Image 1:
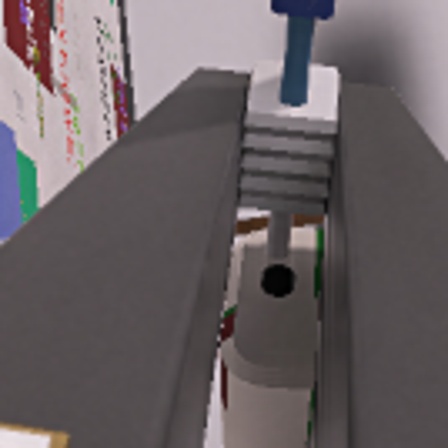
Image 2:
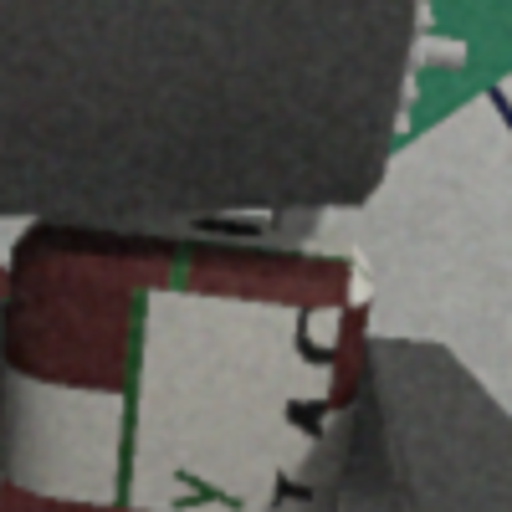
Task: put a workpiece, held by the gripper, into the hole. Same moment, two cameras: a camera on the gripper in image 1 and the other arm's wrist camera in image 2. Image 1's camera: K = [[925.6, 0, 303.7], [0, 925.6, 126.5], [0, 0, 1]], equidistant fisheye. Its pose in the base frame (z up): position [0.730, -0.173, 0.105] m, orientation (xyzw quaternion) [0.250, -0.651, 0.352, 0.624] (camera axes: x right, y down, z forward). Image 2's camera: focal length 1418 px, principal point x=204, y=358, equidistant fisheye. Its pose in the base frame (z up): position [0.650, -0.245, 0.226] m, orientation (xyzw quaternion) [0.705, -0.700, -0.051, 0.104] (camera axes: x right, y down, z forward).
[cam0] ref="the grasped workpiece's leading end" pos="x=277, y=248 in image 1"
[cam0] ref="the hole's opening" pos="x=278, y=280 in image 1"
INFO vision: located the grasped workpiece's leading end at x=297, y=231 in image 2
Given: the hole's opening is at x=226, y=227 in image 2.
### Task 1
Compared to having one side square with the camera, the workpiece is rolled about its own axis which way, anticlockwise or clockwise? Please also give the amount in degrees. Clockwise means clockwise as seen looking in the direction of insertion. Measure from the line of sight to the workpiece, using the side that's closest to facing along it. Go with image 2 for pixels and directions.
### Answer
Can't tell exactly from this view: probably between 19 deg clockwise and 22 deg anticlockwise. A closer look or another angle would help.

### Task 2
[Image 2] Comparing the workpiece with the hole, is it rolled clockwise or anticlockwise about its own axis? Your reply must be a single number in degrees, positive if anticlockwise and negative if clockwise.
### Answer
-1

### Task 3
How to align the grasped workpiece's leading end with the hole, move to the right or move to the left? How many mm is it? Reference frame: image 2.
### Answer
Left, 6.3 mm

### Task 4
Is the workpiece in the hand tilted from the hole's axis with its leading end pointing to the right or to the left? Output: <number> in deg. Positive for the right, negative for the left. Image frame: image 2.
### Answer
-3

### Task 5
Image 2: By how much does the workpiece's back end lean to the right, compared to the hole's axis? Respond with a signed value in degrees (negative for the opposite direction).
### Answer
+3

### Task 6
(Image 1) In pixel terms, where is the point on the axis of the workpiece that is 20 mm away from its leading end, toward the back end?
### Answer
x=290, y=128

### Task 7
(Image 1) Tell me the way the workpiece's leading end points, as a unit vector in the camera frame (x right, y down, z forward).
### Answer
[-0.10, 0.85, 0.52]

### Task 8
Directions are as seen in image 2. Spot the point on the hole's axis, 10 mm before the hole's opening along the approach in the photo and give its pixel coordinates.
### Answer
x=238, y=116

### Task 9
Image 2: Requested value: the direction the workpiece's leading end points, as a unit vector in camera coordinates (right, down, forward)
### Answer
[-0.15, 0.90, 0.40]

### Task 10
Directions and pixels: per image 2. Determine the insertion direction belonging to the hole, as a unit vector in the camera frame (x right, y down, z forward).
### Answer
[-0.10, 0.93, 0.36]

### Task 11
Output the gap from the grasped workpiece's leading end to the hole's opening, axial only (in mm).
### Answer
0.3 mm

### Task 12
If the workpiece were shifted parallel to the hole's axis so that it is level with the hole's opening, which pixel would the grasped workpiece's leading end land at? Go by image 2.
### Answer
x=296, y=234

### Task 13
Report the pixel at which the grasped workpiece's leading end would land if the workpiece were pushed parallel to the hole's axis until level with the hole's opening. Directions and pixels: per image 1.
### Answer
x=277, y=249

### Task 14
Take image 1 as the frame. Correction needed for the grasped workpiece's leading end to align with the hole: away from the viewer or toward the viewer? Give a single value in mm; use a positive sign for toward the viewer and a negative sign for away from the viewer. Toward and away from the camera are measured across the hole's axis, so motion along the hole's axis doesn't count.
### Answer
+6.3

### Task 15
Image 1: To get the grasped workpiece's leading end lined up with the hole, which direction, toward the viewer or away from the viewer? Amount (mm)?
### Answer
Toward, 6.3 mm
